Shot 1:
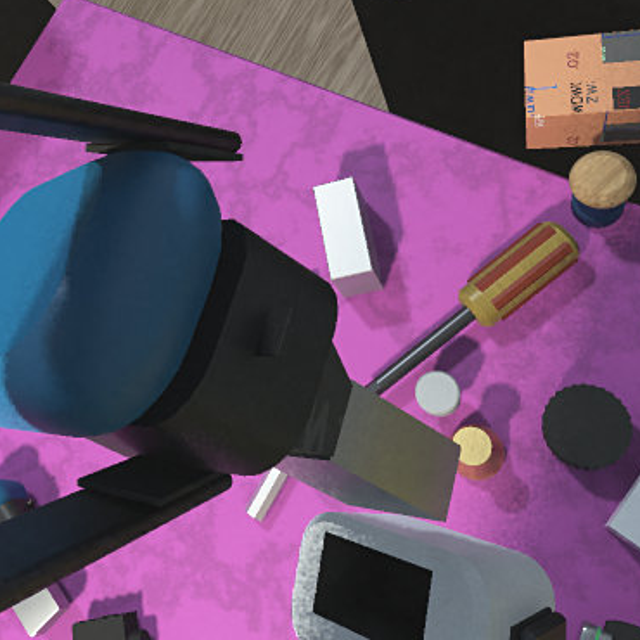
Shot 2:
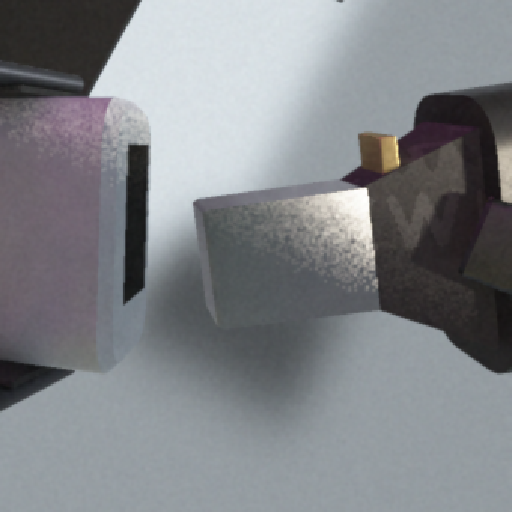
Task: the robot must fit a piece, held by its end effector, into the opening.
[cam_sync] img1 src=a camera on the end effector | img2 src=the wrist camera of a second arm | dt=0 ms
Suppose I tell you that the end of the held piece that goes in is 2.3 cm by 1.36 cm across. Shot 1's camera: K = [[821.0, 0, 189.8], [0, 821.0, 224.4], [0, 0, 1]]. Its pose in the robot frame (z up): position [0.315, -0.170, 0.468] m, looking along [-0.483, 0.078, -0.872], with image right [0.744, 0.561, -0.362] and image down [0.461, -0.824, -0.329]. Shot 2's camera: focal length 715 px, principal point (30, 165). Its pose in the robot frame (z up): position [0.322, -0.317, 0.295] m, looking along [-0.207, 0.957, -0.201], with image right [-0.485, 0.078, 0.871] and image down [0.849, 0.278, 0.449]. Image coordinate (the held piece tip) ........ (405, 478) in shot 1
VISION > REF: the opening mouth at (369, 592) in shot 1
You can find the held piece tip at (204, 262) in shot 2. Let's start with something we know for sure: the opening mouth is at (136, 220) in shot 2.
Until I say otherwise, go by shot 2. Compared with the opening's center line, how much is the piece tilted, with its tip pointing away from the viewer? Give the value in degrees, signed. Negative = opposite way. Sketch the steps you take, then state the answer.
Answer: If it were straight, the piece would be seen about 83° from end-on
It's seen about 97° from end-on
Its tail end leans 97 - 83 = 14° away from the viewer, so its tip points toward the viewer
Answer: -14
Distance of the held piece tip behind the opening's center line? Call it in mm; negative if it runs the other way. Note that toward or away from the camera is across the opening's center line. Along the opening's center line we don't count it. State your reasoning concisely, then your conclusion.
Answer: Shot 2: tip at (204, 262), opening at (136, 220)
Shot 1: tip at (405, 478), opening at (369, 592)
Let g be the gap along the axis, d the offset away from shot 2's camera, and s the offset downward in shot 2
s ≈ 6.7 mm
In shot 2 it looks 13.6 mm out along the axis: 0.98 g + 0.21 d - 0.01 s = 13.6
In shot 1 it looks -18.8 mm across the axis (down is positive): -0.88 d + 0.48 s = -18.8
Solving: g = 8.6 mm, d = 25.0 mm
Answer: +25.0
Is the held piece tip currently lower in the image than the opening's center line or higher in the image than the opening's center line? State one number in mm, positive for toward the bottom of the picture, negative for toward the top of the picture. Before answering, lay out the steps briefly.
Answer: Tip at (204, 262), opening at (136, 220)
Gap along the axis ≈ 8.6 mm
Pushed straight in, it lands at (160, 258)
Its miss has a component of 36.1 px toward the bottom of the picture
Scale that way ≈ 5.42 px/mm
Offset = 36.1 / 5.42 = 6.7 mm
Answer: +6.7
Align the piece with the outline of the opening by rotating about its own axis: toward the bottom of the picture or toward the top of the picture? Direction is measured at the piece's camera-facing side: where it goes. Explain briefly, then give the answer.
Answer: Across its tip, its midline runs from (197, 207) to (211, 315)
Matched to the opening, that would run from (196, 207) to (212, 317)
So it's rolled about 6° toward the bottom of the picture
Answer: Up
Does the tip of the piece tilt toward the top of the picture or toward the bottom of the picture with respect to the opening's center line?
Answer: Down
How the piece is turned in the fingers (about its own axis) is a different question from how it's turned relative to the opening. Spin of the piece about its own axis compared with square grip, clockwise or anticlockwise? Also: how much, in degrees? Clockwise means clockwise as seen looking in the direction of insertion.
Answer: Anticlockwise, 11 degrees
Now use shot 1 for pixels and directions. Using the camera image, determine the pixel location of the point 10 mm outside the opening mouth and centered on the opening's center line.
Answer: (338, 594)
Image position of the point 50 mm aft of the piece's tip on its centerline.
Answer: (203, 367)
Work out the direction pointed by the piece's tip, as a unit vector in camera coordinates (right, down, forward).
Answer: [0.76, 0.49, 0.43]
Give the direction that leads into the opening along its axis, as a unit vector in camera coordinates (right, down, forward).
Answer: [0.73, 0.25, 0.63]
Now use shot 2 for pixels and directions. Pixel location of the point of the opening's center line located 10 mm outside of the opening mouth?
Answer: (196, 224)
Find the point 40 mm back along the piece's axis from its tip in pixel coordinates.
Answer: (415, 234)
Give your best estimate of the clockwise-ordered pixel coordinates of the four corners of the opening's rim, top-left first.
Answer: (127, 143), (148, 144), (144, 287), (123, 305)
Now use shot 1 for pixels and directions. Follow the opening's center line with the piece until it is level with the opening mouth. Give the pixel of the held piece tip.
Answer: (430, 481)
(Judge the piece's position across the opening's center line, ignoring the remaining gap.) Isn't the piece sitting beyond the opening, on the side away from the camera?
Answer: No
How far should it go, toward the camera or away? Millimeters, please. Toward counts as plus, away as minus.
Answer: -15.9 mm
